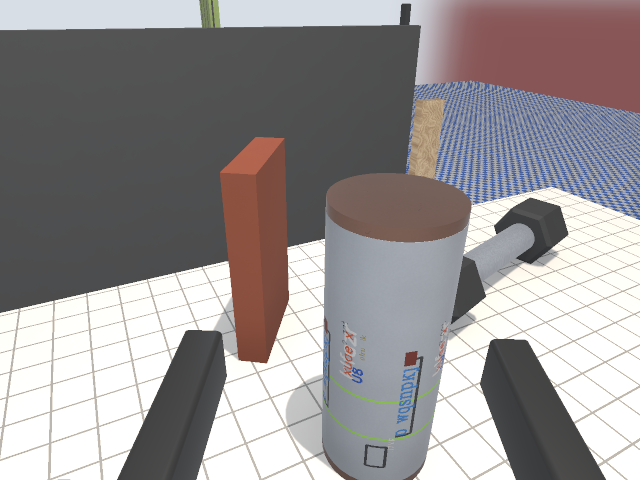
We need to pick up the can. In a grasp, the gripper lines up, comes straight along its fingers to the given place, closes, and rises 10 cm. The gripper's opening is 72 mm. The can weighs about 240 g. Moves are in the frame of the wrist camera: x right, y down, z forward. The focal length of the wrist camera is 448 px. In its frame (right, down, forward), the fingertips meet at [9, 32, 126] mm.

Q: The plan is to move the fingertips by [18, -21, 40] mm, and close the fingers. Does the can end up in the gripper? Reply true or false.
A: false

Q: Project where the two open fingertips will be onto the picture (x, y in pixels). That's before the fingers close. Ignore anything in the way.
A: [296, 269] and [491, 274]

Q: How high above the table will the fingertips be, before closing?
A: 109 mm

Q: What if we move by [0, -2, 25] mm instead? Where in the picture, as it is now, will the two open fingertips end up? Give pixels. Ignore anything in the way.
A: [241, 328] and [455, 334]

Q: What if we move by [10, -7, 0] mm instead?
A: [261, 326] and [519, 334]

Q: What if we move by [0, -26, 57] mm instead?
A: [255, 254] and [431, 258]

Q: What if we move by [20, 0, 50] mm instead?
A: [303, 320] and [488, 325]

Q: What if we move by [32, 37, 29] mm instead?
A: [335, 436] and [545, 443]

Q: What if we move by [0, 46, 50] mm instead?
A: [252, 438] and [436, 444]

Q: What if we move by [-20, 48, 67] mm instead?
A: [212, 425] and [379, 430]

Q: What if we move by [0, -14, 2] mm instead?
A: [227, 302] and [480, 309]
